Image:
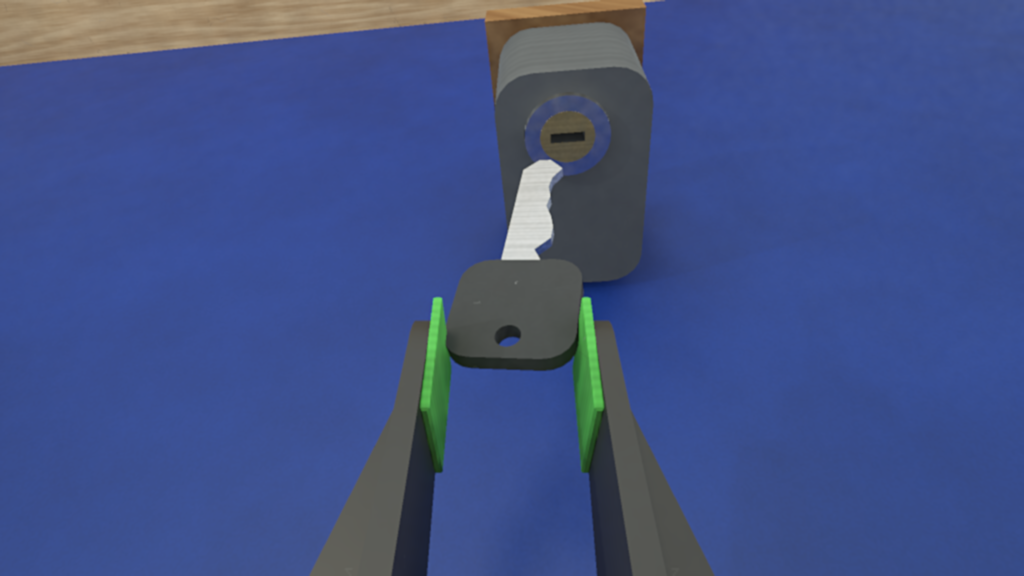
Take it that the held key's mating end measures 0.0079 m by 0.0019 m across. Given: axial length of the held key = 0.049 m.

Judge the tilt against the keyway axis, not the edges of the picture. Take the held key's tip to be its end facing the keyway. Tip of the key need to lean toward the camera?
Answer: No
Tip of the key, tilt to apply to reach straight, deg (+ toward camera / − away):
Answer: -5°
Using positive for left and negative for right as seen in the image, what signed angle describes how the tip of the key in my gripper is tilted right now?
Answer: -9°
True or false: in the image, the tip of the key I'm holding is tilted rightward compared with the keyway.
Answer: True
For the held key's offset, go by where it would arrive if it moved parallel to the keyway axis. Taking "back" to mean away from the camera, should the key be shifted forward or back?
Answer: back
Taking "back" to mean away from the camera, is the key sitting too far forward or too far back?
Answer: too far forward
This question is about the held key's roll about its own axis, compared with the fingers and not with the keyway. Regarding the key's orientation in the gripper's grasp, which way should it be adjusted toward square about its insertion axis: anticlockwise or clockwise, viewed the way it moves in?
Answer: Clockwise
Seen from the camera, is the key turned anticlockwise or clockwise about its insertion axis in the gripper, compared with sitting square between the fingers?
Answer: Anticlockwise
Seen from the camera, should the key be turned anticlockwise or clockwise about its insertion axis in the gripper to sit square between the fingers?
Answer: Clockwise
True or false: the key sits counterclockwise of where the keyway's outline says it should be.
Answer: True.
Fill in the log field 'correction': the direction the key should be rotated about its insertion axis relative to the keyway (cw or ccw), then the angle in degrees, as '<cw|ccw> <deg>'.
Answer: cw 4
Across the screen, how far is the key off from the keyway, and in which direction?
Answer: 5 mm to the left
